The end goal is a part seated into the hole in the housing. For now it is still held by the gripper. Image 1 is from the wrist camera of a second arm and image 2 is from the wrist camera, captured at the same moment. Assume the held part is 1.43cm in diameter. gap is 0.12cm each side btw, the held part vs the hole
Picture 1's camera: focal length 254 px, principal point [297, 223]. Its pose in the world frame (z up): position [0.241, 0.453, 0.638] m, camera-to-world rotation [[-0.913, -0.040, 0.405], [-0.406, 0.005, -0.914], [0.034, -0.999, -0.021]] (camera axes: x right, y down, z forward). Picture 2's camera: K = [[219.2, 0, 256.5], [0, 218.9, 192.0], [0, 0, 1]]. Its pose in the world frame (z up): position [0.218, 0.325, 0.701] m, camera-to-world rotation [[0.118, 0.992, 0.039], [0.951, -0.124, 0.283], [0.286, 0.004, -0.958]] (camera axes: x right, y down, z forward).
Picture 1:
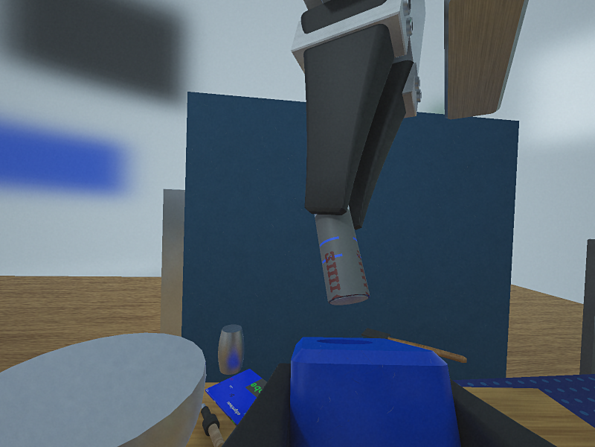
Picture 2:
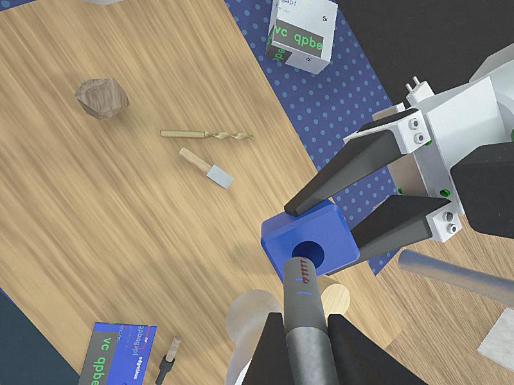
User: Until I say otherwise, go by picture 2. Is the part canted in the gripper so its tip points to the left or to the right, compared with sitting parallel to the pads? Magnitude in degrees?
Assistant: right, 4°
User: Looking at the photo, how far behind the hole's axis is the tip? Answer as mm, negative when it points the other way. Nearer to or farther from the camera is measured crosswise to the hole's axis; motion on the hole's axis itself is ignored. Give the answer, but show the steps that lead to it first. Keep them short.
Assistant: Picture 2: tip at [298, 268], hole at [308, 256]
Picture 1: tip at [349, 300], hole at [344, 341]
Let g be the gap along the axis, d the offset away from picture 2's camera, and s the offset to the right in picture 2
s ≈ -6.2 mm
In picture 2 it looks 3.8 mm out along the axis: 0.5 g + 0.86 d + 0.04 s = 3.8
In picture 1 it looks 12.6 mm out along the axis: 1.0 g - 0.07 s = 12.6
Solving: g = 12.2 mm, d = -2.4 mm
Answer: -2.4
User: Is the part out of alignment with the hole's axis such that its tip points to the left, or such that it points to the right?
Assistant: right
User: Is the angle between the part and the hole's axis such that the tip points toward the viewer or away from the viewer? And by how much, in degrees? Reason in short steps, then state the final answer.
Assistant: If it were straight, the part would be seen about 32° from end-on
It's seen about 41° from end-on
Its tail end leans 41 - 32 = 9° away from the viewer, so its tip points toward the viewer
Answer: toward, 9°
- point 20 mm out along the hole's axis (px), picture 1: [341, 274]
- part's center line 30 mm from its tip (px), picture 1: [334, 223]
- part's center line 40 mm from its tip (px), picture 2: [309, 364]
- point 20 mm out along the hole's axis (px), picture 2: [317, 279]
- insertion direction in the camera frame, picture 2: [0.03, -0.21, 0.98]
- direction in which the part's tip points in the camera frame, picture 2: [0.10, -0.37, 0.92]
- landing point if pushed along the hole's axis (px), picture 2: [295, 255]
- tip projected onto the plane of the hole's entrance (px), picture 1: [351, 340]
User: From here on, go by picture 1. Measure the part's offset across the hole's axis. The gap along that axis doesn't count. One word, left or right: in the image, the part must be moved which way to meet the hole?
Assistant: left
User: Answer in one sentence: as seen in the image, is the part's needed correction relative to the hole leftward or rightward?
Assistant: Its needed correction is leftward.
